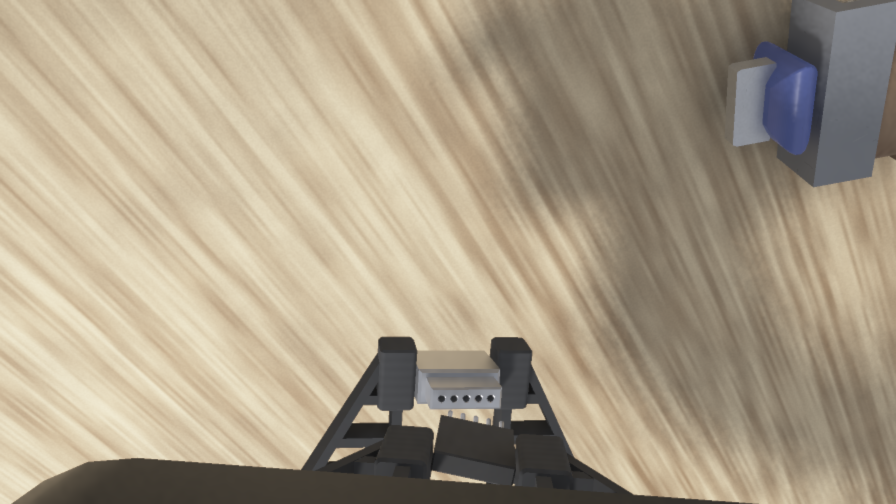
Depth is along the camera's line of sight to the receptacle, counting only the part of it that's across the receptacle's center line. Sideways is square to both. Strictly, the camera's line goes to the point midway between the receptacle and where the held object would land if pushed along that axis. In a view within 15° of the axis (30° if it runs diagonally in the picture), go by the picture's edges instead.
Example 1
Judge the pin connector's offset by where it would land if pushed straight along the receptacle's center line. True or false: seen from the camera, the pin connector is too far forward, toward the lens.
False
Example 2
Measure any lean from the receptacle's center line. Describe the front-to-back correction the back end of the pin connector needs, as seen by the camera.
Leaning away from the camera
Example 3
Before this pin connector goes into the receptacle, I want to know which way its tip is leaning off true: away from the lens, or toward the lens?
Away from the lens
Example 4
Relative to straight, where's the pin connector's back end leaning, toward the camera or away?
It's leaning toward the camera.
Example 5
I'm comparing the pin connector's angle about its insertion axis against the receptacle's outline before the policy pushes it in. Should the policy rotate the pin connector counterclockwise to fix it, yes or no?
Yes.
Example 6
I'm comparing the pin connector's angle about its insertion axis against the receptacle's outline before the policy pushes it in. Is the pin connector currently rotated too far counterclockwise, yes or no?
No.
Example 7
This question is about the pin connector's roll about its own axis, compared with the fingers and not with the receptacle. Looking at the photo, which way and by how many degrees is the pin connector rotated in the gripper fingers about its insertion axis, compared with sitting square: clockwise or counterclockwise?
clockwise, 8°
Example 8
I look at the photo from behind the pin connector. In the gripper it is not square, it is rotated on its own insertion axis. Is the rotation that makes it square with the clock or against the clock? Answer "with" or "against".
against
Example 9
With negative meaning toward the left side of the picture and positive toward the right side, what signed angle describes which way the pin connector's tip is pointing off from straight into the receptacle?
+11°
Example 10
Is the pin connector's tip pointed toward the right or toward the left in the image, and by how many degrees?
Toward the right, 11°
